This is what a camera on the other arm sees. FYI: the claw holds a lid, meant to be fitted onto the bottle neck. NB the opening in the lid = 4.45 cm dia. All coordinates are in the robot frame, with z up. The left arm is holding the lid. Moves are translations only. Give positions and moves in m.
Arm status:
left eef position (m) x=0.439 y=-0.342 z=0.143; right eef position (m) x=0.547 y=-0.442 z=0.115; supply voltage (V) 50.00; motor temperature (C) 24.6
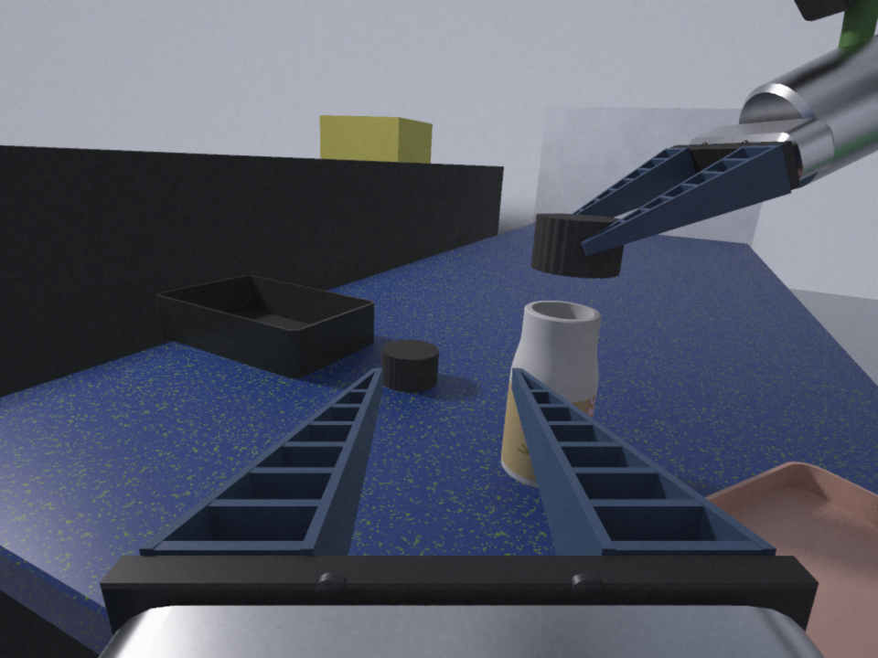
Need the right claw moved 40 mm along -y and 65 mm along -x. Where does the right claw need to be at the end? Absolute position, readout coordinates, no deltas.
x=0.482 y=-0.482 z=0.115
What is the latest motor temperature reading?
24.6 C
